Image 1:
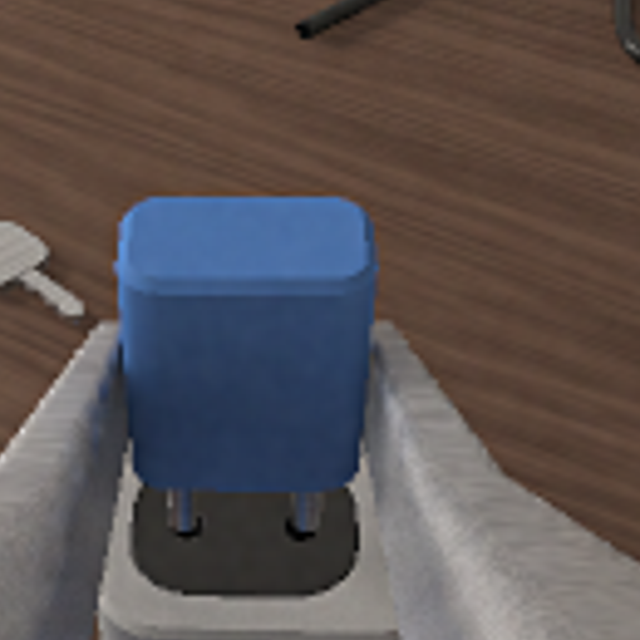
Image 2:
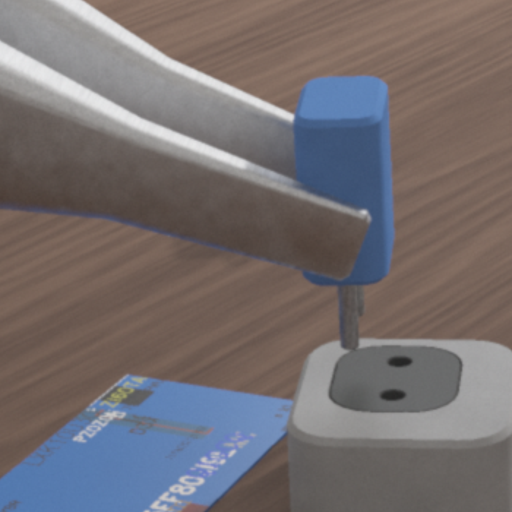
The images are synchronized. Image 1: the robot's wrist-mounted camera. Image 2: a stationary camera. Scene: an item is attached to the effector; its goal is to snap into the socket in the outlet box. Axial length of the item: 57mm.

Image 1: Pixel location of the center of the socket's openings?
[244, 525]
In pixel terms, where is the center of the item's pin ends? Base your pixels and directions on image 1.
[245, 523]
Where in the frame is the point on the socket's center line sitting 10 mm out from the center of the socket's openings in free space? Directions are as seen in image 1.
[244, 486]
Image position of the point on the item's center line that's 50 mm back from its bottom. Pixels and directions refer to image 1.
[247, 277]
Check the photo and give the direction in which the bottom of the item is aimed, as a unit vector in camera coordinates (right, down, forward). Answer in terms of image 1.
[-0.01, 0.83, 0.56]
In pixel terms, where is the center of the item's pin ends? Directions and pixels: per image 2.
[352, 330]
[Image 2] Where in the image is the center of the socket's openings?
[396, 378]
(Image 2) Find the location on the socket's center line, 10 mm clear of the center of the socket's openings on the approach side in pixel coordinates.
[395, 339]
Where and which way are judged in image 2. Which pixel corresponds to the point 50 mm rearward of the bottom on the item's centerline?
[342, 126]
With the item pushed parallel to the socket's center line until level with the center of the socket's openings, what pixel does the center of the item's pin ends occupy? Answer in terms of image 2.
[354, 378]
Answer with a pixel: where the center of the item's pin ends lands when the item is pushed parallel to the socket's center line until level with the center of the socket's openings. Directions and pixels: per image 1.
[245, 571]
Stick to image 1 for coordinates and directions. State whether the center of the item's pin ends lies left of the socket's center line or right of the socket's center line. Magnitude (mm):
0.0 mm
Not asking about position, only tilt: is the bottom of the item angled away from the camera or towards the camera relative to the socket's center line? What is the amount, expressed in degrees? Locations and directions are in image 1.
away, 1°
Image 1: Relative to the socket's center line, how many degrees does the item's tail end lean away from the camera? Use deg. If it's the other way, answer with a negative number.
-1
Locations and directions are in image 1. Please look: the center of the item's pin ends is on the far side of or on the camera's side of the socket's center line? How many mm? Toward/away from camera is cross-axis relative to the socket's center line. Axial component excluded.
camera's side, 9.8 mm
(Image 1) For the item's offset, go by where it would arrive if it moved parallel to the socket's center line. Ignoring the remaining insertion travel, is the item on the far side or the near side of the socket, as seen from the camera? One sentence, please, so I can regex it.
It is on the near side.
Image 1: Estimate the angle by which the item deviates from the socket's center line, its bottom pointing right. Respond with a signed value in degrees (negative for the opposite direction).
0
